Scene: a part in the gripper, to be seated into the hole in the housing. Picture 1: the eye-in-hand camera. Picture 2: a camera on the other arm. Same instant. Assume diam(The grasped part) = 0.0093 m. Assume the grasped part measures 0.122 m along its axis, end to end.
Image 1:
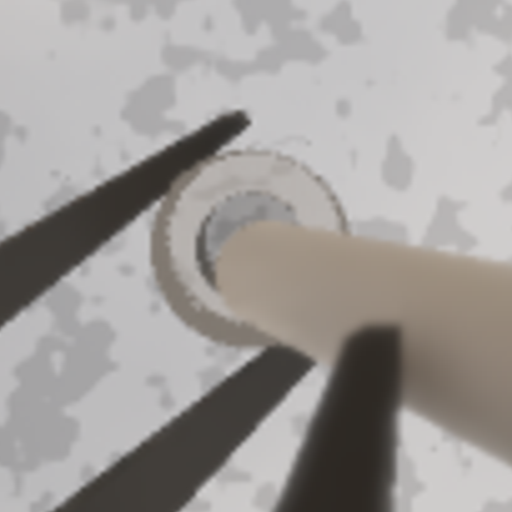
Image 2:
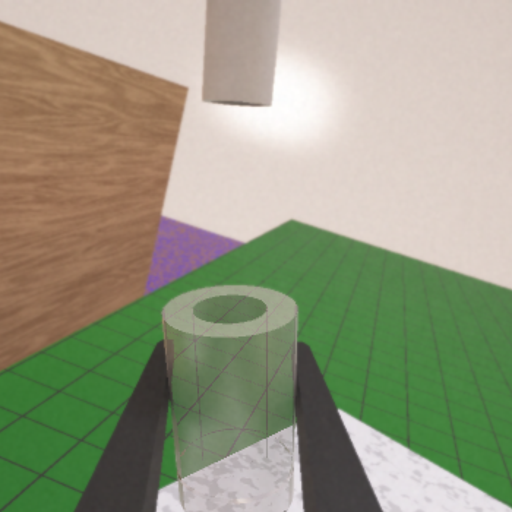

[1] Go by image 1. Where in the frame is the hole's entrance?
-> (251, 249)

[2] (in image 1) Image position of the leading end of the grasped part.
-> (267, 273)

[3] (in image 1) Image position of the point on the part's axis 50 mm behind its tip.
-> (387, 315)

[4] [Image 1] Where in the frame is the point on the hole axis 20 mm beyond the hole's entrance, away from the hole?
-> (248, 257)

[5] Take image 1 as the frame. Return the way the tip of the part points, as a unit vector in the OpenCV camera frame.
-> [-0.28, -0.08, 0.96]

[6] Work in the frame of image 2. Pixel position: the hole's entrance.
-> (229, 308)

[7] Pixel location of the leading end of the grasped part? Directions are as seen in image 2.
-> (237, 103)

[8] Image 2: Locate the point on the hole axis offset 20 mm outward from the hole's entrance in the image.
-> (224, 172)

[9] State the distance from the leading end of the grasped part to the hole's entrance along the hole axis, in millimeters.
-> 28.4 mm

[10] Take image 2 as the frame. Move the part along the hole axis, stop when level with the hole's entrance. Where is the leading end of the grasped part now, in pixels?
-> (242, 306)

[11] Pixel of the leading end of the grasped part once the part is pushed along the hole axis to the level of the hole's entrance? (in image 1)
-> (269, 259)

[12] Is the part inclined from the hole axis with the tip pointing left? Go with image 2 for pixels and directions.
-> Yes

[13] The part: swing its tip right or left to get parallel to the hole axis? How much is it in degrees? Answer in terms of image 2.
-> Right, 5.9 degrees

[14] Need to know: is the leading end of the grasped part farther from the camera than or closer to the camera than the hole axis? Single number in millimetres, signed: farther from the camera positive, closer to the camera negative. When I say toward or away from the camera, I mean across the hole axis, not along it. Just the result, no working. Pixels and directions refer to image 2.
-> 0.7

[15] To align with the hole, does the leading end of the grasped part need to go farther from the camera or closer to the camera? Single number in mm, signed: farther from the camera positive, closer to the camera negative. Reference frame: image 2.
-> -0.7

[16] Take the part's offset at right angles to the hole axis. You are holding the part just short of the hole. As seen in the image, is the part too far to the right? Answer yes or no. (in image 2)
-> Yes

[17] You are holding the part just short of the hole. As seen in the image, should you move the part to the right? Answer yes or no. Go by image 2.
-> No

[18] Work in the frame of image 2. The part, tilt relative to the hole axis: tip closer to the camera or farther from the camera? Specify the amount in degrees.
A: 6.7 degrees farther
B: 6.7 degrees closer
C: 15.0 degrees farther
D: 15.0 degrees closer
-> B
